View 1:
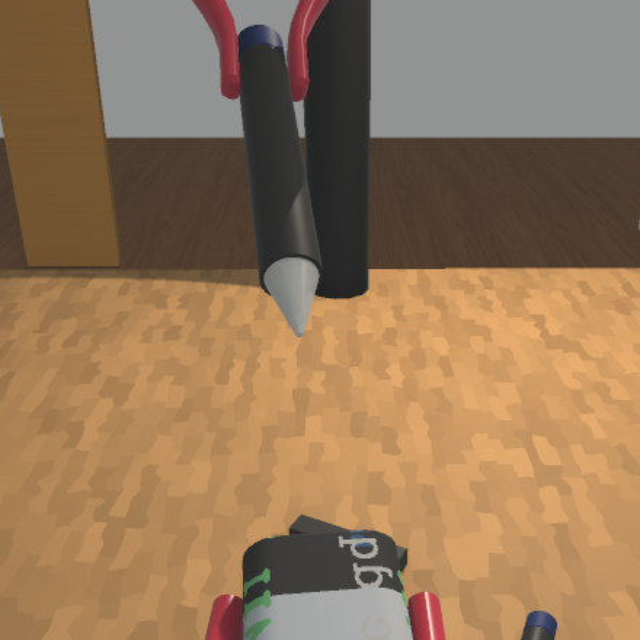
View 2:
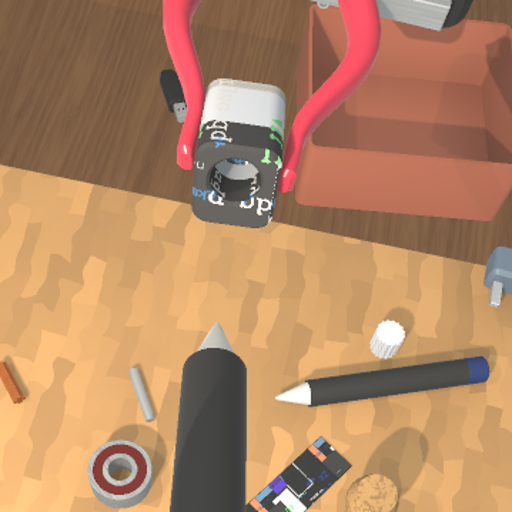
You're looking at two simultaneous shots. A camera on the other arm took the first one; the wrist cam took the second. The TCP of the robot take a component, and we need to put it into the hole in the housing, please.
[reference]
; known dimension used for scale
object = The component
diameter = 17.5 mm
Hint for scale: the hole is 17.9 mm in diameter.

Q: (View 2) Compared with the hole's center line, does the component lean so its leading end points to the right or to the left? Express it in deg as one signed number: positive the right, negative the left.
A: -2
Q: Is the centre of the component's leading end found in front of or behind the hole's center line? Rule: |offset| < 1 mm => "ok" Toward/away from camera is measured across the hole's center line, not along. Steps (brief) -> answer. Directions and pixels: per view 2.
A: View 2: leading end at (217, 325), hole at (235, 182)
View 1: leading end at (299, 335), hole at (320, 574)
Let g be the gap along the axis, d the offset away from view 2's camera, and s the offset to the right in view 2
s ≈ -0.3 mm
In view 2 it looks 39.7 mm out along the axis: 0.61 g + 0.79 d = 39.7
In view 1 it looks 59.5 mm out along the axis: 0.82 g - 0.57 d + 0.04 s = 59.5
Solving: g = 70.0 mm, d = -3.8 mm
Answer: in front
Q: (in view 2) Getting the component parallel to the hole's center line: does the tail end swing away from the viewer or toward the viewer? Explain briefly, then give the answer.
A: Leading end at (217, 325)
50 mm back along its center line: (210, 450)
If it were straight, that would be at (199, 469)
The difference has a component of 17.8 px toward the viewer
At about 2.23 px/mm, that's 17.8 / 2.23 = 8.0 mm
Its tail end leans asin(8.0 / 50) = 9° that way, so its leading end points away from the viewer
Answer: away
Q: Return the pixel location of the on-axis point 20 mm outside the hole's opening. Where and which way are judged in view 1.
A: (312, 495)
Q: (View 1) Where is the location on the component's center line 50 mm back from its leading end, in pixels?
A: (281, 208)
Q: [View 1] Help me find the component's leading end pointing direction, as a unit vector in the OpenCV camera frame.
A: [0.14, 0.76, -0.63]
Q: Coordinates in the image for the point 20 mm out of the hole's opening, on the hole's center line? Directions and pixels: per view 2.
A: (230, 221)
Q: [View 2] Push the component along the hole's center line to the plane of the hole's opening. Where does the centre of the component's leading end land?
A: (235, 173)
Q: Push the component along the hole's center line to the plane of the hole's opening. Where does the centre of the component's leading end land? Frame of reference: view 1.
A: (322, 562)
